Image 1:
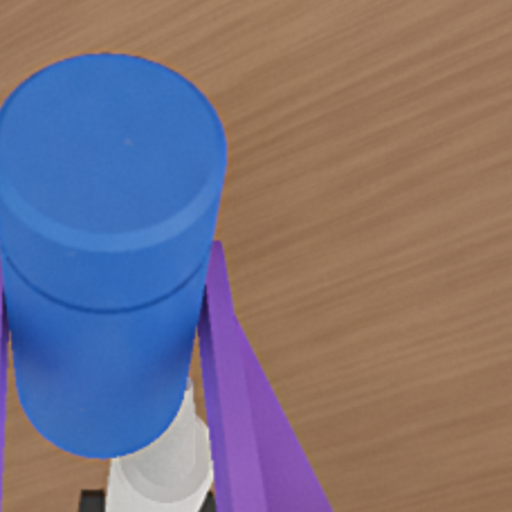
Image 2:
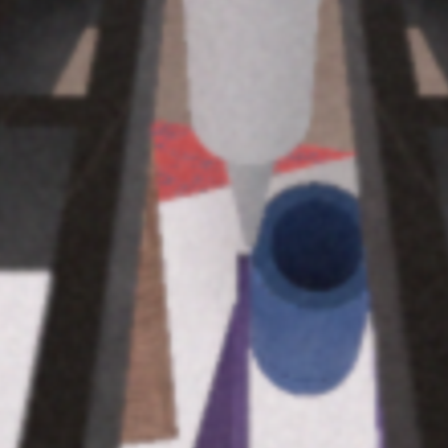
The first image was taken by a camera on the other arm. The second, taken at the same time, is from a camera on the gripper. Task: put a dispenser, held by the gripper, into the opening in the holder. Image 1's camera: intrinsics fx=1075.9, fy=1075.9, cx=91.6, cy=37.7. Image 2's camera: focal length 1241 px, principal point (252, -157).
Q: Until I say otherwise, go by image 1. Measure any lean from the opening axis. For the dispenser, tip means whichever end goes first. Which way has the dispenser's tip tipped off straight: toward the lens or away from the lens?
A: Toward the lens, by 6°.

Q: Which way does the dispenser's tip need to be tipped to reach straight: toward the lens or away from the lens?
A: Away from the lens, by 6°.

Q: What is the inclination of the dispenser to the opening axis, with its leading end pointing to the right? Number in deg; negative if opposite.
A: 1

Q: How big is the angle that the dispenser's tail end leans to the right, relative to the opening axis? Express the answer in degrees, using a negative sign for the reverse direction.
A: -1
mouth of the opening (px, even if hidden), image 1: (101, 373)
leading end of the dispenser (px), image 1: (185, 383)
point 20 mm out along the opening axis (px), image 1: (99, 432)
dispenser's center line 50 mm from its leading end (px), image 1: (159, 473)
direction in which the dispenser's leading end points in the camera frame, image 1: [0.01, -0.56, -0.83]
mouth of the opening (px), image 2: (316, 244)
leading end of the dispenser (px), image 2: (249, 241)
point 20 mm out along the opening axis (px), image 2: (322, 195)
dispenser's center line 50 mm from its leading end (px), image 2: (251, 56)
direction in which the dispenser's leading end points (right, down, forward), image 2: [-0.01, 0.69, 0.73]
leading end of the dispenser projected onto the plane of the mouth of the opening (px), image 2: (249, 247)
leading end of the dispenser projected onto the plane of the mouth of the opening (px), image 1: (186, 374)
